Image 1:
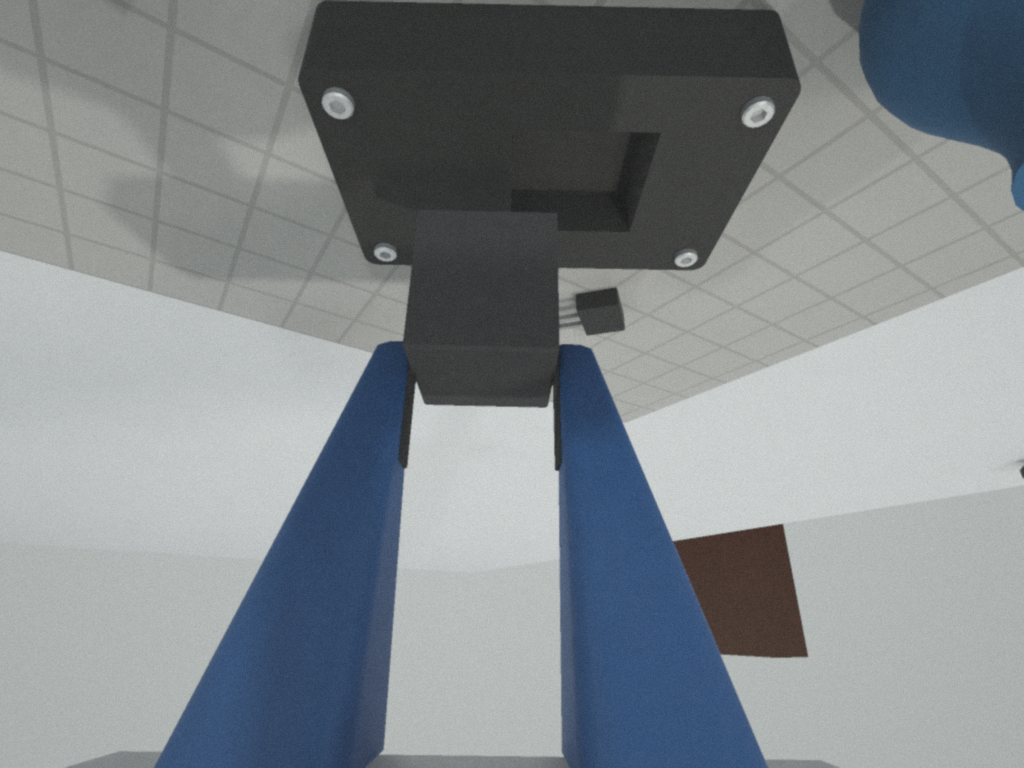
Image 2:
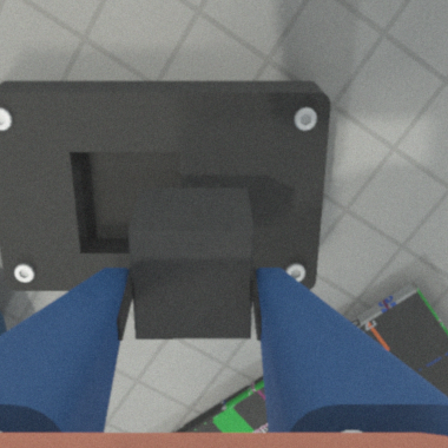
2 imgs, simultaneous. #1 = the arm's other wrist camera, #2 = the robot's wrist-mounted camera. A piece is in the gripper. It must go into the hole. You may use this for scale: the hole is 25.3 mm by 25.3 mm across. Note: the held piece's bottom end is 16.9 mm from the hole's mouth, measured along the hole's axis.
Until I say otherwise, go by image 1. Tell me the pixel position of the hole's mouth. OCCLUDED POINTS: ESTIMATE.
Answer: (577, 186)
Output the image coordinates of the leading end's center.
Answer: (489, 252)
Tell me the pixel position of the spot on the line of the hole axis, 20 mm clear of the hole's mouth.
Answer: (581, 273)
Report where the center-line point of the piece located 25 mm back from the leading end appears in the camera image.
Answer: (483, 381)
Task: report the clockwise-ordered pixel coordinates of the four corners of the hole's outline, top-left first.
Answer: (512, 129), (661, 132), (629, 232), (510, 229)
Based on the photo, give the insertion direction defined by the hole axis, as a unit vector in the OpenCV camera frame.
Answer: [0.01, -0.91, 0.41]
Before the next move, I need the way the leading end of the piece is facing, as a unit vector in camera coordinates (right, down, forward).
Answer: [0.02, -0.91, 0.41]
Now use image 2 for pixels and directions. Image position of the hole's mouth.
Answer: (128, 204)
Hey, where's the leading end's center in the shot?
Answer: (195, 236)
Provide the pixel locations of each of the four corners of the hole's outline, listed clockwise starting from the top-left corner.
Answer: (69, 151), (180, 151), (182, 253), (80, 253)
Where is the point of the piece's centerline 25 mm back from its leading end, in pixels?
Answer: (192, 288)
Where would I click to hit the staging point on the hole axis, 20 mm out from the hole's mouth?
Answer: (116, 236)
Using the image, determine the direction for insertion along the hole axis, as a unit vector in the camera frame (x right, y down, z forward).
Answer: [0.00, -0.46, 0.89]
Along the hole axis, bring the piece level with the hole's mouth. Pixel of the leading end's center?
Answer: (196, 209)
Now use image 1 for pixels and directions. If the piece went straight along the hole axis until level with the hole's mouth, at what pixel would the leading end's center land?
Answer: (492, 180)
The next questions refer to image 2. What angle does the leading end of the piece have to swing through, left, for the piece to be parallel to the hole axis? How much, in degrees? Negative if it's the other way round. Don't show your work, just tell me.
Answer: -0.4
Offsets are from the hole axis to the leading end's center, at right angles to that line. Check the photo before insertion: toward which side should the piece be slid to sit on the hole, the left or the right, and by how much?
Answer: The left, 16 mm
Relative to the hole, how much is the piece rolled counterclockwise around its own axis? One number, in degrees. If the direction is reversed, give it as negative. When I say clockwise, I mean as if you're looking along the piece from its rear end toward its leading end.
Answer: 0.0
